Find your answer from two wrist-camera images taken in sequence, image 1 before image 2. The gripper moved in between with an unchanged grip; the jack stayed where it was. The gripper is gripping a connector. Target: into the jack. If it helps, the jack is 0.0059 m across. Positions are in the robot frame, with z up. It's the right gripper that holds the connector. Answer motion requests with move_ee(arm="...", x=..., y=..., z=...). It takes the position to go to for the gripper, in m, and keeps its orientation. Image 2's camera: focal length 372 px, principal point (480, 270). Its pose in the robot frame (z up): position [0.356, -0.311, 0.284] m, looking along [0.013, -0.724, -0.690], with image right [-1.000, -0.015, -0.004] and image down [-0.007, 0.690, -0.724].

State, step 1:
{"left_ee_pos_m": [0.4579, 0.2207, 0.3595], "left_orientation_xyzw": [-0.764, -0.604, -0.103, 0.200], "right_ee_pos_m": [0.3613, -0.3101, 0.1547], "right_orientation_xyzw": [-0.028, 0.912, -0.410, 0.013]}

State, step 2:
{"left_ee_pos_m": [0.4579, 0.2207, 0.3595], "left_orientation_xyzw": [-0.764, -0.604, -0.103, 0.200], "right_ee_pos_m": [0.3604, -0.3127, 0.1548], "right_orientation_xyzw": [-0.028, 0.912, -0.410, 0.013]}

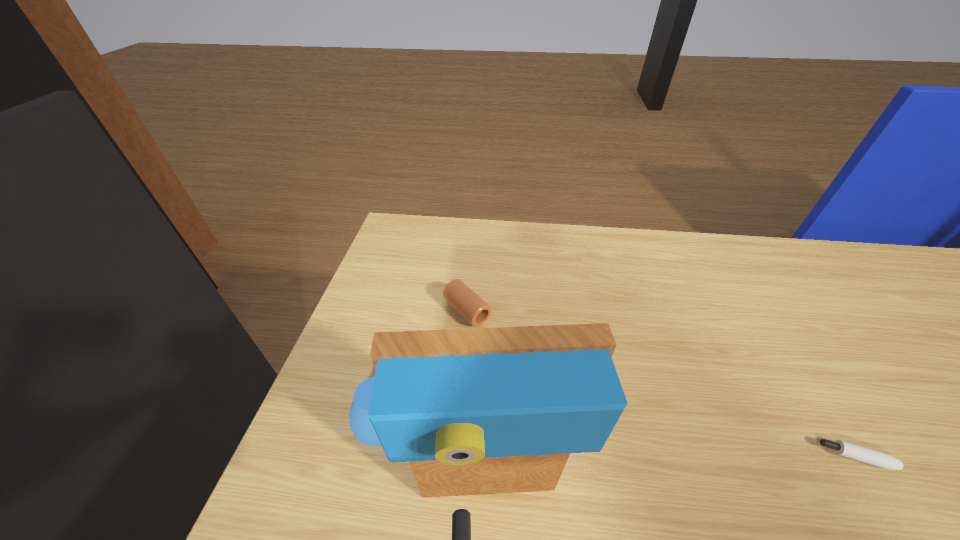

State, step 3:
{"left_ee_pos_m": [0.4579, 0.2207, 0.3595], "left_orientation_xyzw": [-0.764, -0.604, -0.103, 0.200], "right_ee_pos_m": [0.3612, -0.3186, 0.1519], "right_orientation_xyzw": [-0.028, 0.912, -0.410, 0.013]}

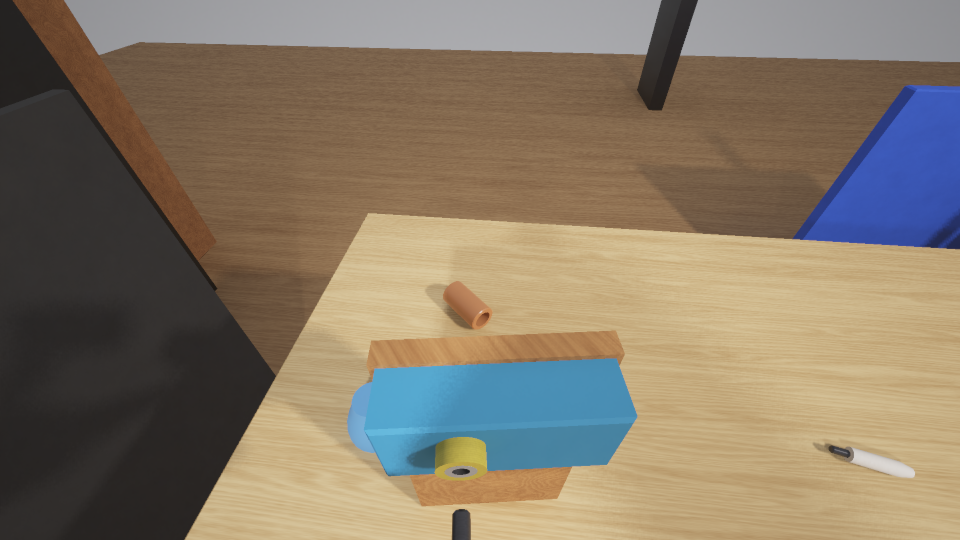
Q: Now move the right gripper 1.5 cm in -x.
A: move_ee(arm="right", x=0.3462, y=-0.3186, z=0.1519)
